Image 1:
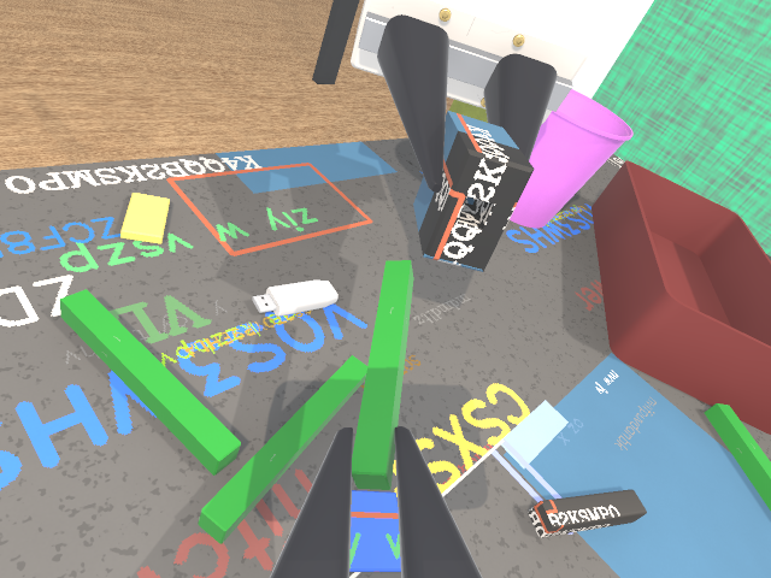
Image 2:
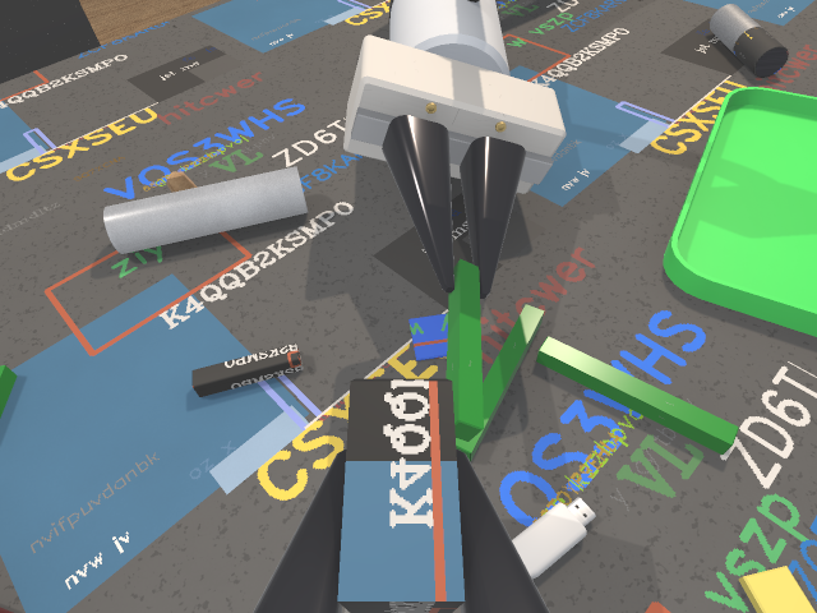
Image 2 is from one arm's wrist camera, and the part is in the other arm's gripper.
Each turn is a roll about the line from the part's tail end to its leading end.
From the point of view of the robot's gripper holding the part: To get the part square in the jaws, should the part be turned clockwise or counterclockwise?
clockwise
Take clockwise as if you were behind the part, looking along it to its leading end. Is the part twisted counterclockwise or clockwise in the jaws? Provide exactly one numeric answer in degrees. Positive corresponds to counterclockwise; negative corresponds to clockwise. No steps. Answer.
+9
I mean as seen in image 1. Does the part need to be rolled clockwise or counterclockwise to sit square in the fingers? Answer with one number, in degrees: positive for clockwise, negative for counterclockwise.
+9
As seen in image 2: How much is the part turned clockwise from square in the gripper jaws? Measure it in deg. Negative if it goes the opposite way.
+9
